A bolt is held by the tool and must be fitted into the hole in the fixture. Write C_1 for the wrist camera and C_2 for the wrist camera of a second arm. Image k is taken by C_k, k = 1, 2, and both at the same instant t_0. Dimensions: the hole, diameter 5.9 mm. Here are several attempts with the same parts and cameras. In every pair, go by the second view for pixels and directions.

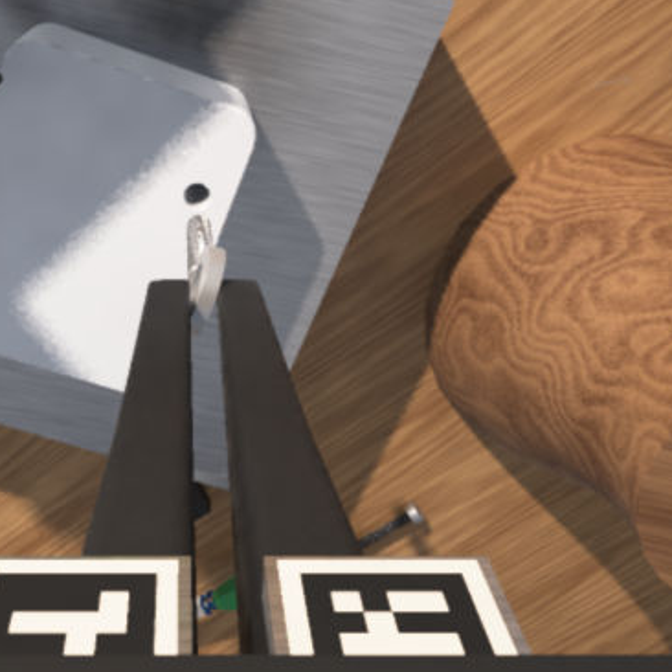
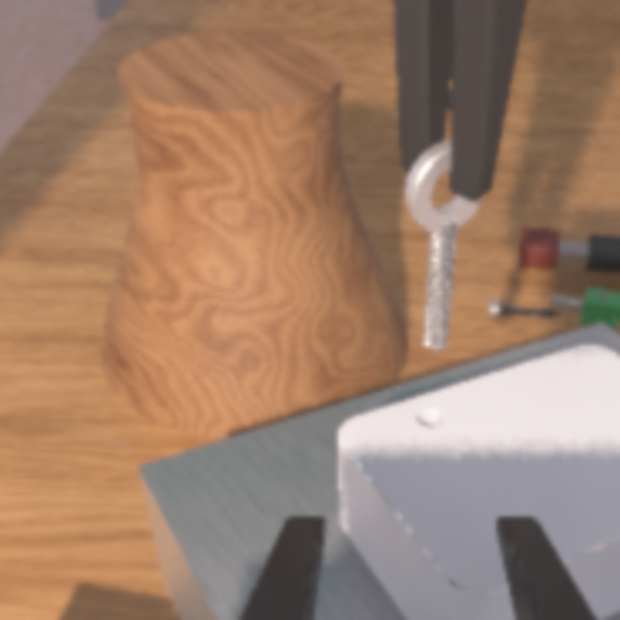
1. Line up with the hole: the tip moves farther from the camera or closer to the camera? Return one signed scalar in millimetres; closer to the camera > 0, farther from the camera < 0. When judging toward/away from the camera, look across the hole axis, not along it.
0.0

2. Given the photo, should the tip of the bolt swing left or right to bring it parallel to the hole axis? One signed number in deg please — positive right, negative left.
0

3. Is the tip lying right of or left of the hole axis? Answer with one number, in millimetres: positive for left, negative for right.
0.0

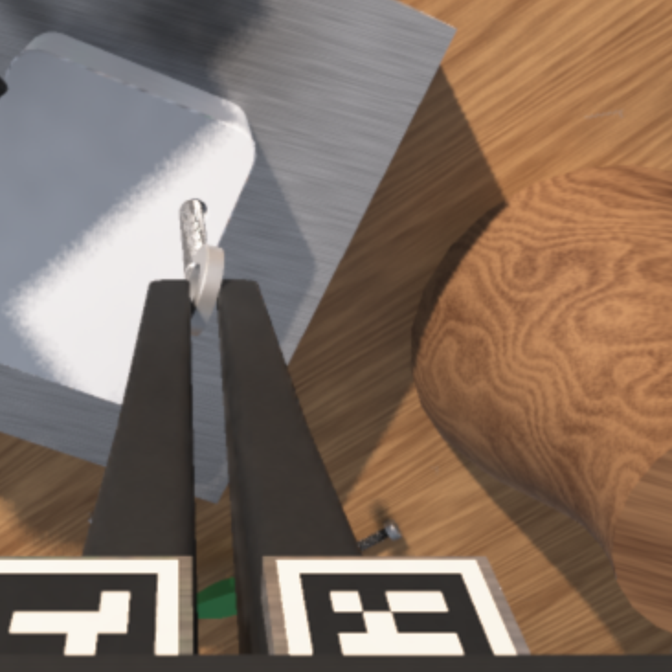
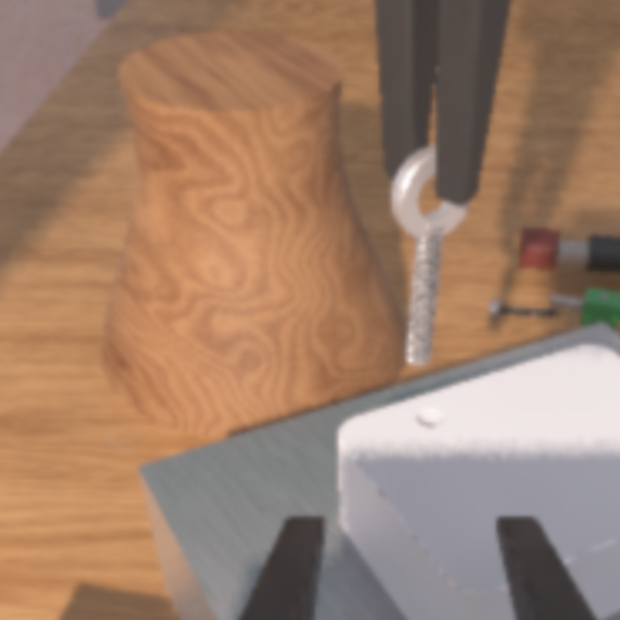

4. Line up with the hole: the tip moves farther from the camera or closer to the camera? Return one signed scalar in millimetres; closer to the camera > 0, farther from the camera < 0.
-6.3

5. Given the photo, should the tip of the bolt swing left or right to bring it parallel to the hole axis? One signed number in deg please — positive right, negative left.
2

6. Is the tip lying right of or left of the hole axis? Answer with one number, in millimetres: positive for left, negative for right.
3.3

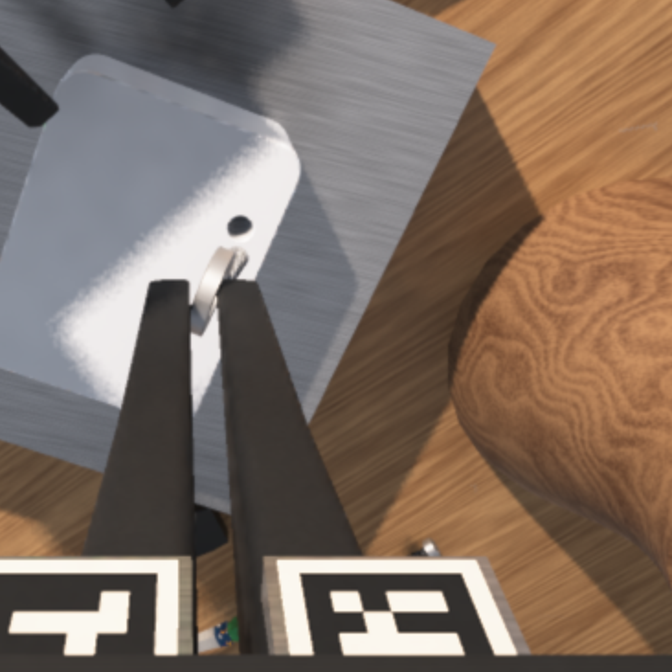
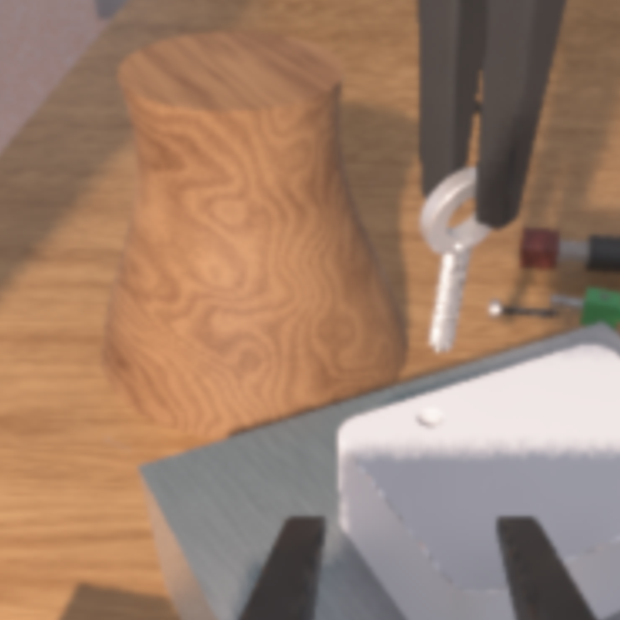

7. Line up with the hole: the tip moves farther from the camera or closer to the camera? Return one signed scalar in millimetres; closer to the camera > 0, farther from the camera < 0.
-1.4

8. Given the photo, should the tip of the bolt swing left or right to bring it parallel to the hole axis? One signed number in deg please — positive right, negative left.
3

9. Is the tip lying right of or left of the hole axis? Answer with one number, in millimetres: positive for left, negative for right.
-1.2
